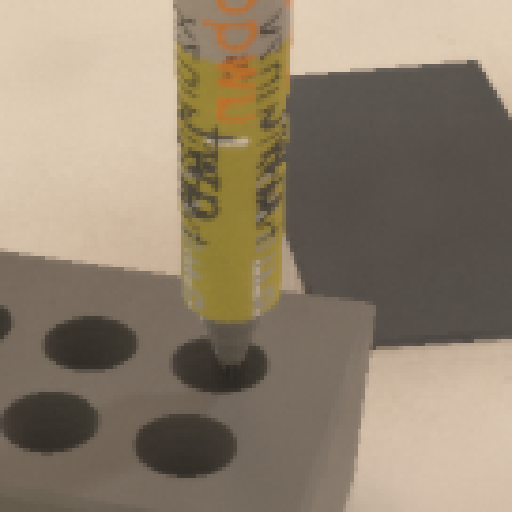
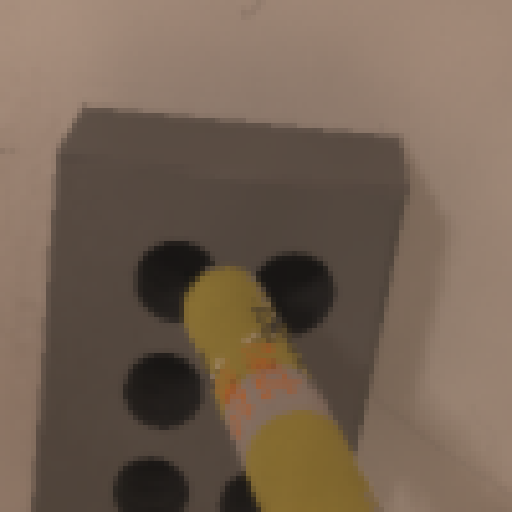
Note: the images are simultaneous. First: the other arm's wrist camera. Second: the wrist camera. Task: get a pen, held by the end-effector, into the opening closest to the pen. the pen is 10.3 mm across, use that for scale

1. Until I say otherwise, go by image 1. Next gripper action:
Tilt the pen's back end 2° to the right and 12° further from the camera, pivoting on its leading end. Shift the pen 1.3 mm to the left and 4.3 mm further from the camera. Then guide it straight in.
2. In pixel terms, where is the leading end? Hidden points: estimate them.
(230, 375)
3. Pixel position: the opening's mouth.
(219, 363)
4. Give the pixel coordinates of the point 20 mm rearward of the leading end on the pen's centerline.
(231, 244)
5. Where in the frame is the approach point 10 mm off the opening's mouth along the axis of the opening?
(224, 289)
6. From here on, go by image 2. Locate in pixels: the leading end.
(207, 272)
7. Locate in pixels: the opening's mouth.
(176, 281)
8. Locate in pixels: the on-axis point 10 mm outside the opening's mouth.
(170, 306)
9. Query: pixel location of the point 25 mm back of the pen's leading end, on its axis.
(239, 340)
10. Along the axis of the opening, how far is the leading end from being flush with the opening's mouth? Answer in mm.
1.5 mm
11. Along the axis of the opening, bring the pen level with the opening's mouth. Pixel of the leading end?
(207, 268)
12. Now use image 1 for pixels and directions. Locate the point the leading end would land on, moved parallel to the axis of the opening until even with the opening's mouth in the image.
(230, 386)
